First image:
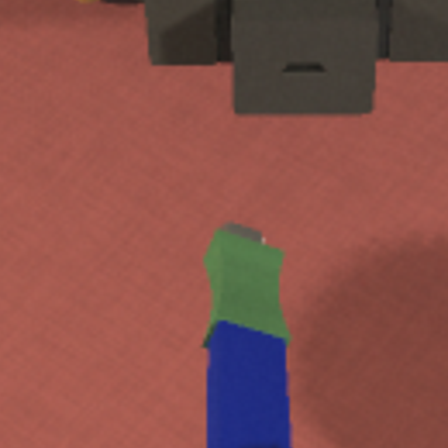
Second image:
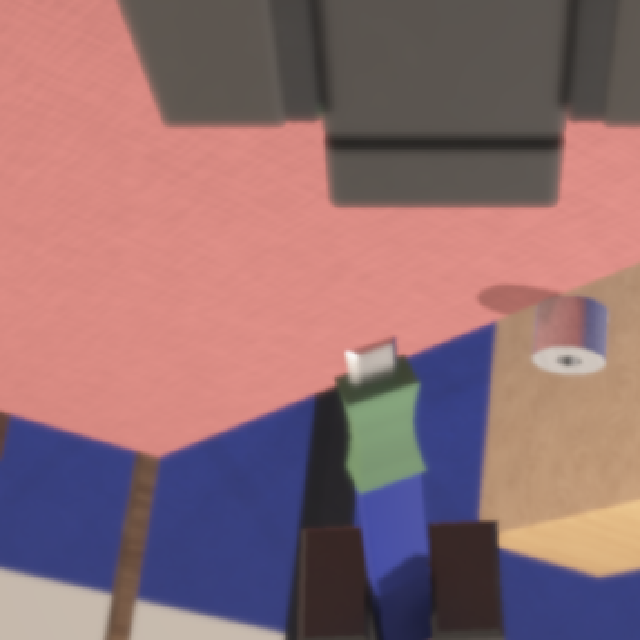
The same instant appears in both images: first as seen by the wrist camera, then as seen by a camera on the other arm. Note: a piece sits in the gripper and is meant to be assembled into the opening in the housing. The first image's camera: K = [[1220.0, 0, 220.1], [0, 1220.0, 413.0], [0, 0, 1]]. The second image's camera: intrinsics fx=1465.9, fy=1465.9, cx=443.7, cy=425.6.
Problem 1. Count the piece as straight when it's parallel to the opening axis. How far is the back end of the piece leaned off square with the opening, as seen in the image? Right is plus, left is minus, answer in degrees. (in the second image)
2°
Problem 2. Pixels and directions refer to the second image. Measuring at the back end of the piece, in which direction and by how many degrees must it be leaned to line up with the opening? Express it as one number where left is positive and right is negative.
+2°
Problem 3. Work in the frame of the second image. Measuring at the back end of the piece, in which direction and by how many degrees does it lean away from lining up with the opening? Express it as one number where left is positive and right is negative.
-2°
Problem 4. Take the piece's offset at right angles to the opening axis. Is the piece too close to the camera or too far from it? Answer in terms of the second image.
Too far
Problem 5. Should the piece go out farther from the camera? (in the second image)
No
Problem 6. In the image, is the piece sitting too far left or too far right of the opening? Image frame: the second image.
Left
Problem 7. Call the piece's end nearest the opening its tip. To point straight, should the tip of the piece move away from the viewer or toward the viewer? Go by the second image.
toward
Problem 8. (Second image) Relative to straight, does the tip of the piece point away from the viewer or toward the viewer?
away
